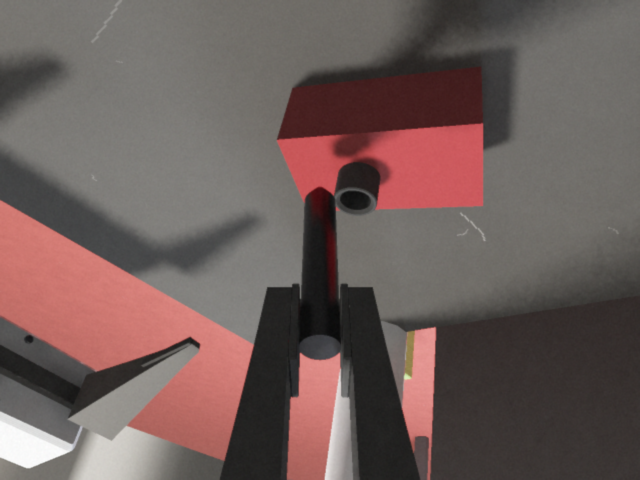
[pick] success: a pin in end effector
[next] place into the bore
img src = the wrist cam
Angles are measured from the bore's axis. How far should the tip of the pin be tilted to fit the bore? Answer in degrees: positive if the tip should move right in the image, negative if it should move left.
+8°
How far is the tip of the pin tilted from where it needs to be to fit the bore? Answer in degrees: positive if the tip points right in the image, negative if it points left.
-8°
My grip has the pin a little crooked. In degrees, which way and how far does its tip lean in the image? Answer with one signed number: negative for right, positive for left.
8°
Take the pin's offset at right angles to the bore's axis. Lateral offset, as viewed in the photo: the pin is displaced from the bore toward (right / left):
Left
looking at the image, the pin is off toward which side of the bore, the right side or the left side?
the left side
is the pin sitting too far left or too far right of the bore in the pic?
too far left
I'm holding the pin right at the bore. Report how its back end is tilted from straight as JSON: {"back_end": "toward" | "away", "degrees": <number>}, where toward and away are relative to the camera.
{"back_end": "toward", "degrees": 15}
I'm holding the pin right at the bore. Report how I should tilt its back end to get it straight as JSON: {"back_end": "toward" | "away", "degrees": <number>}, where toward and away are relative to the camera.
{"back_end": "away", "degrees": 15}
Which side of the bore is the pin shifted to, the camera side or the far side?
The camera side, 6.0 mm.
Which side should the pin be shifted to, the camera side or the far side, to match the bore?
The far side, 6.0 mm.
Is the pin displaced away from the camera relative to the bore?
No
